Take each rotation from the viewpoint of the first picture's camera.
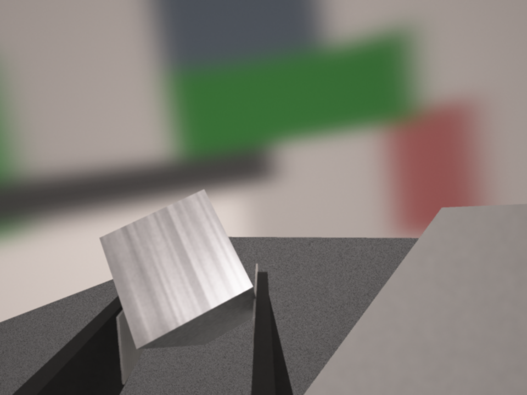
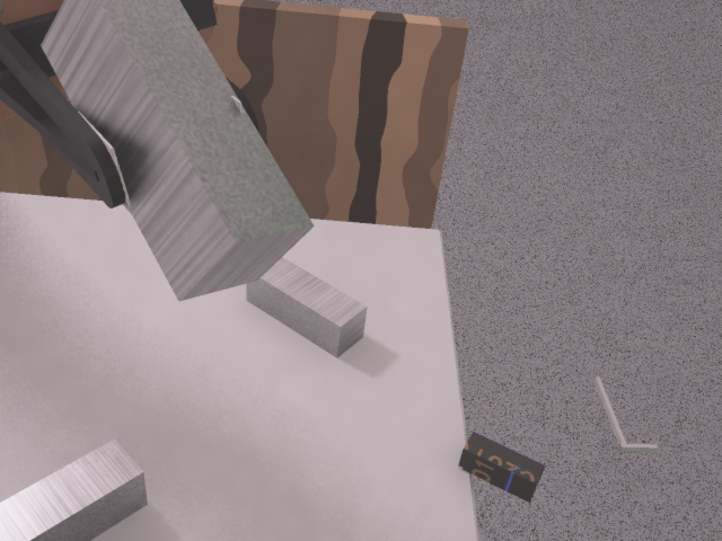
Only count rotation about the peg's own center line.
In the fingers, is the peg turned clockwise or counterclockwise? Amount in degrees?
counterclockwise, 27.8°
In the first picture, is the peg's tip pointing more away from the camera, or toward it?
away
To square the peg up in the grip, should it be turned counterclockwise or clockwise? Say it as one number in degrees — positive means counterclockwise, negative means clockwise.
-27.8
